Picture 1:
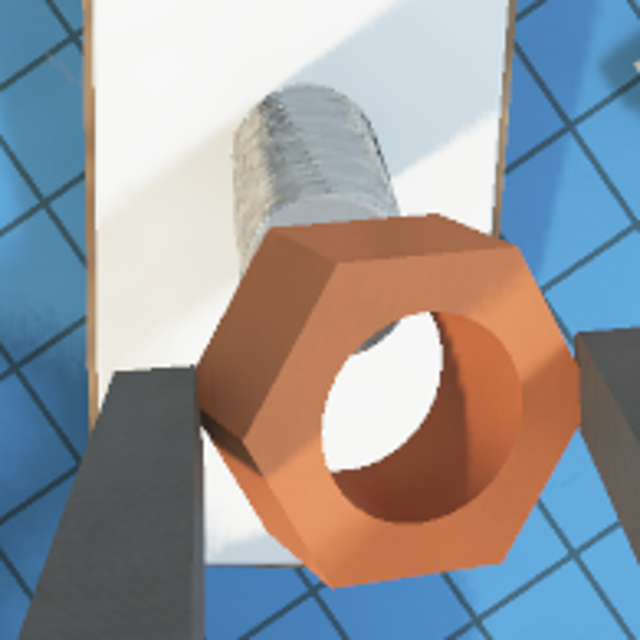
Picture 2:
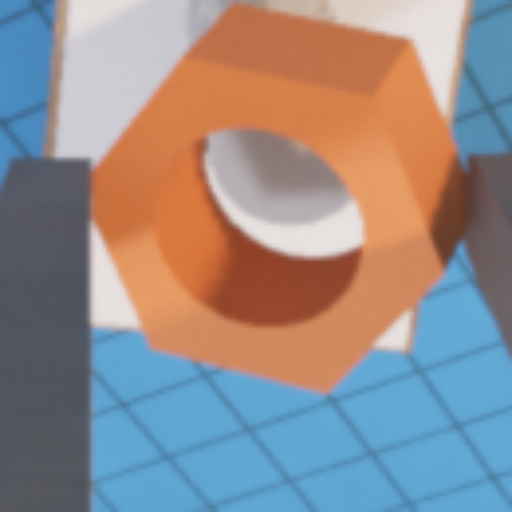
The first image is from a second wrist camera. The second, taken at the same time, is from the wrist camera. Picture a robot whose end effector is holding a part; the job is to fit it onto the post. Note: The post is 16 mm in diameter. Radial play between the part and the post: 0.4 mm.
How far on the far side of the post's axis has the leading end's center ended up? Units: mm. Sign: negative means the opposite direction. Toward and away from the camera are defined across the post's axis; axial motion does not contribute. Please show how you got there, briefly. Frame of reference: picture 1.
Picture 1: leading end at x=349, y=373, post at x=328, y=279
Picture 2: leading end at x=302, y=163, post at x=294, y=149
Let g be the gap along the axis, d the offset away from picture 1's camera, and s the offset to the right in picture 1
s ≈ 0.3 mm
In picture 1 it looks 7.8 mm out along the axis: 0.32 g + 0.95 d = 7.8
In picture 2 it looks 1.3 mm out along the axis: 0.36 g - 0.92 d - 0.15 s = 1.3
Solving: g = 13.3 mm, d = 3.7 mm
So: +3.7

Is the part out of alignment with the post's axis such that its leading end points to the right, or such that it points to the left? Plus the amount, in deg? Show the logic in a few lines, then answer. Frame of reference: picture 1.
Leading end at x=349, y=373
10 mm back along its center line: x=402, y=406
If it were straight, that would be at x=358, y=419
The difference has a component of 46.1 px to the right
At about 12.94 px/mm, that's 46.1 / 12.94 = 3.6 mm
Its rear end leans asin(3.6 / 10) = 21° that way, so its leading end points to the left
So: 21 degrees left

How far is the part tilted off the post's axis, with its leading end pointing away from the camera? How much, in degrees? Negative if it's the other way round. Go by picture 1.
0
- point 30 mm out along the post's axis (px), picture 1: x=352, y=408
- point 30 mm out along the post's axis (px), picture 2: x=331, y=285
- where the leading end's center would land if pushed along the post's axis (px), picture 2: x=287, y=110
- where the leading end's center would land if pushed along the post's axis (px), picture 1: x=338, y=318
